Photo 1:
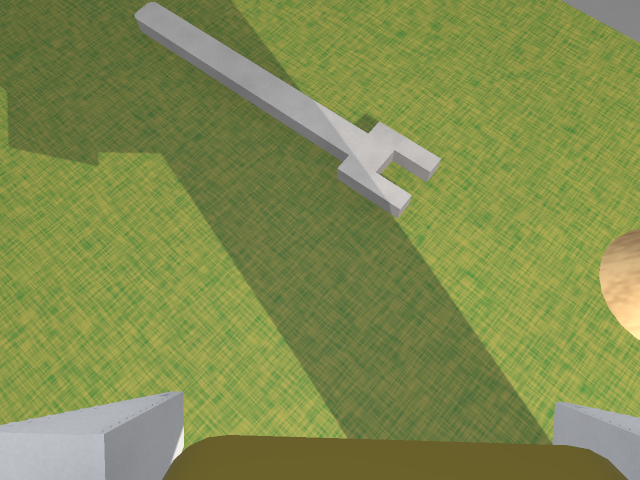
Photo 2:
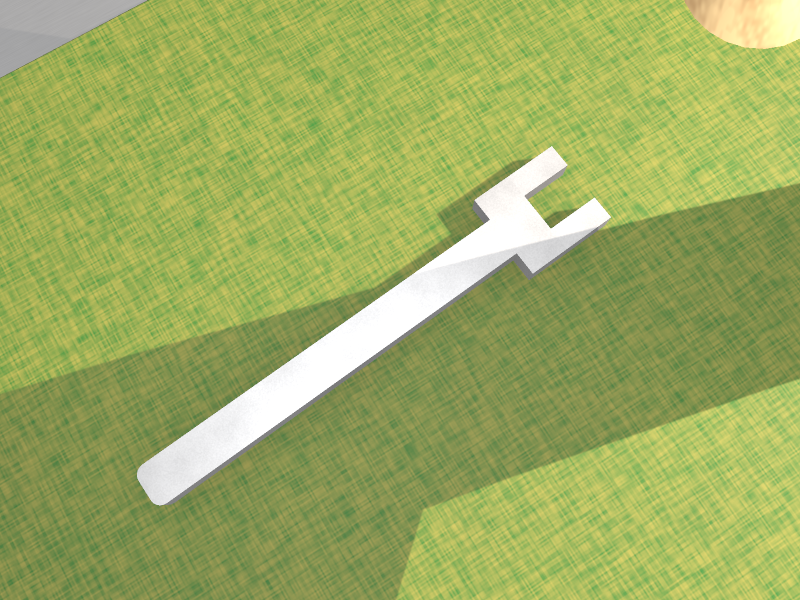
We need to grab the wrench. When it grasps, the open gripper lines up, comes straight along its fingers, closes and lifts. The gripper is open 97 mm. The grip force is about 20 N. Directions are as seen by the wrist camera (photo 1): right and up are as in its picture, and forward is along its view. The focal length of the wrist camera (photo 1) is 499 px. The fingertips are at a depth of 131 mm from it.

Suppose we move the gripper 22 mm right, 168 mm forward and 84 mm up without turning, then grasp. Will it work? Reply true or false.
false

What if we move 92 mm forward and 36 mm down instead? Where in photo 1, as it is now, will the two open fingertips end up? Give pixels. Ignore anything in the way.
[239, 424] and [456, 431]

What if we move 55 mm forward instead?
[223, 366] and [483, 373]

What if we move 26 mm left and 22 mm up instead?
[86, 336] and [453, 346]

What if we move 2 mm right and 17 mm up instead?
[191, 353] and [561, 363]

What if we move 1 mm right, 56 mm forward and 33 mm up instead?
[227, 277] and [486, 283]

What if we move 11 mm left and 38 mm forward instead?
[182, 379] and [468, 387]

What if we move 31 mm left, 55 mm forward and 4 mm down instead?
[140, 375] and [399, 383]
